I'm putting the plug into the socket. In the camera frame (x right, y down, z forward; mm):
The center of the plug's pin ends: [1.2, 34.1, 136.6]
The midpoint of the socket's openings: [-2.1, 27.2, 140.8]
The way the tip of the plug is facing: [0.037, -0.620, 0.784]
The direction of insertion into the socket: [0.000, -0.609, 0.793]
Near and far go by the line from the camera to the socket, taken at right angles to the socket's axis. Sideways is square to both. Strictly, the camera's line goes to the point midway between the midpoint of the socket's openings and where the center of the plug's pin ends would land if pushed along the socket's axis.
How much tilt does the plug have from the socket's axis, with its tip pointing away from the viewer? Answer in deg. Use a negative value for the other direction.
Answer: -0.8
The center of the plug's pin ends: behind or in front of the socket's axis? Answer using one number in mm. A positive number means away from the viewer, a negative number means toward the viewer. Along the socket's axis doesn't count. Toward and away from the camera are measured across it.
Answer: +2.9
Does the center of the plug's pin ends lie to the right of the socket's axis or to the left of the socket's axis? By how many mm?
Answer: 3.3 mm right
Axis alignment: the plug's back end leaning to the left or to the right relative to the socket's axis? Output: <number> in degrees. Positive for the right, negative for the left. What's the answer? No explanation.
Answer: -2.1
